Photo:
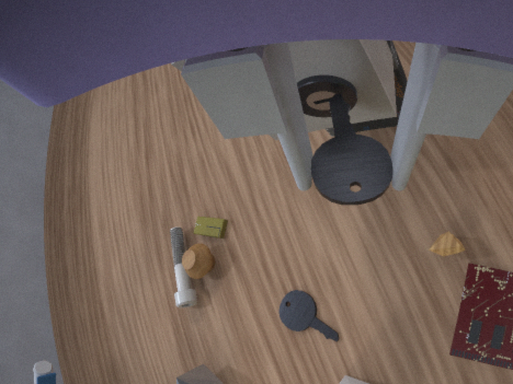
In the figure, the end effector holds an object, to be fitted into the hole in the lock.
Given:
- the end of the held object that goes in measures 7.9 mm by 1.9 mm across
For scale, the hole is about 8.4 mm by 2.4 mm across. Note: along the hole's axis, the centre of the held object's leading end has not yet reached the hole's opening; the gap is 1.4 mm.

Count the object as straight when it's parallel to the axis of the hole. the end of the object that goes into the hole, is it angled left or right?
left

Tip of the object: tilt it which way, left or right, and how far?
8° to the right

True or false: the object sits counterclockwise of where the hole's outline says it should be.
False.

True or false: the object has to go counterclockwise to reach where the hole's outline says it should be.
True.

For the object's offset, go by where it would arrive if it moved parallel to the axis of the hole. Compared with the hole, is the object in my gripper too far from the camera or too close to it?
It's too close to the camera.

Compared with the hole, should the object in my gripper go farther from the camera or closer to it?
It should go farther from the camera.

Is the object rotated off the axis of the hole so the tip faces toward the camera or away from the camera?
away
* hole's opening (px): (323, 100)
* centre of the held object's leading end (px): (338, 95)
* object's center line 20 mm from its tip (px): (345, 133)
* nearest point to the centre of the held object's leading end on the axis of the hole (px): (323, 103)
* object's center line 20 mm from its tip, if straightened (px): (337, 137)
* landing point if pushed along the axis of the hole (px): (338, 92)
